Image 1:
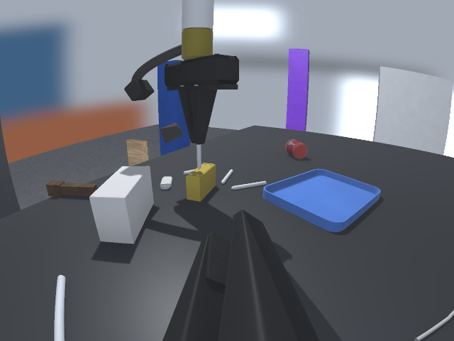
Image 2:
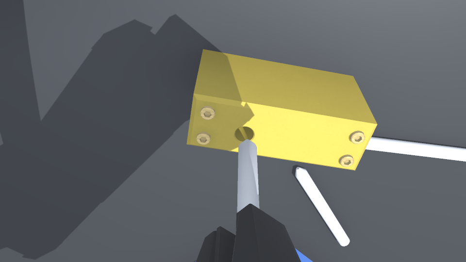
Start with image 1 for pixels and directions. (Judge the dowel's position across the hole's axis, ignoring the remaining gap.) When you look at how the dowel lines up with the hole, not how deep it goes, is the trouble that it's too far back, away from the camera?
Yes
